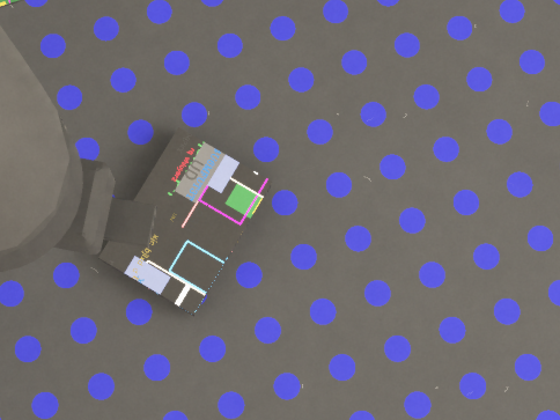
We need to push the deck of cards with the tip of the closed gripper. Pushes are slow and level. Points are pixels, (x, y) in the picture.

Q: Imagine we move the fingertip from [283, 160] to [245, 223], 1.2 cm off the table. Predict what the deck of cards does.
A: It slides, and turns clockwise by about 20° (seen from above).
